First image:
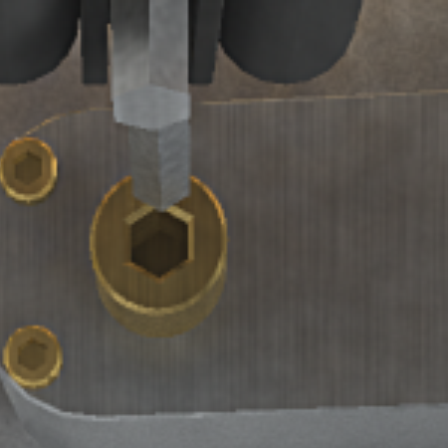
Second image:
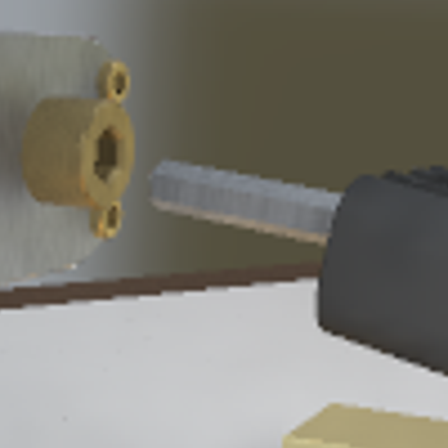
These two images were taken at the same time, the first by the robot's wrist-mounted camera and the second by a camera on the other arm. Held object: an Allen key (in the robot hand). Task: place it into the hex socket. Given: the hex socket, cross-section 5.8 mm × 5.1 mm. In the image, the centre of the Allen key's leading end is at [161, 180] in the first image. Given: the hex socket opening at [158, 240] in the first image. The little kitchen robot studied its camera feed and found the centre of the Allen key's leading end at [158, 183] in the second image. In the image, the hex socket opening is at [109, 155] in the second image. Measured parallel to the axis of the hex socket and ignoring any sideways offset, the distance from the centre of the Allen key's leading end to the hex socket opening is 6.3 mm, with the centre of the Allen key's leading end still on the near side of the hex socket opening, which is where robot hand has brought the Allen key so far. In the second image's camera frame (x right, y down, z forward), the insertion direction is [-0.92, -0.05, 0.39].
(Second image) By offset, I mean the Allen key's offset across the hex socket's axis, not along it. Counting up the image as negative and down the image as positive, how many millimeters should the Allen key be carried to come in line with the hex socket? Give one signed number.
-2.5 mm

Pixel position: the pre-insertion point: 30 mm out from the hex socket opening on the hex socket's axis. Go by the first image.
[147, 84]

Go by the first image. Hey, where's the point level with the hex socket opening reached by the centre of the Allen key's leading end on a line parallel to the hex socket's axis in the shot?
[163, 209]

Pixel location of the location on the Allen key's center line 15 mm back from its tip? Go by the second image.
[287, 210]

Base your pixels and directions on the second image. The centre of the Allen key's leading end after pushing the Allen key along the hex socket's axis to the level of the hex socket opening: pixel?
[106, 178]

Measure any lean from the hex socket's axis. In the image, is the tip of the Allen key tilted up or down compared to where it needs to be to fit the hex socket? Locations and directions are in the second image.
up

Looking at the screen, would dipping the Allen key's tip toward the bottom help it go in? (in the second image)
Yes

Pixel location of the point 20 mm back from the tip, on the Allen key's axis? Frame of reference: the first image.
[154, 40]

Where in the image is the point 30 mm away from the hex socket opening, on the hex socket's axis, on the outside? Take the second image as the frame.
[373, 179]

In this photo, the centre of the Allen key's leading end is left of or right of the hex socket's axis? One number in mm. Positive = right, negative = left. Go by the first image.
0.6
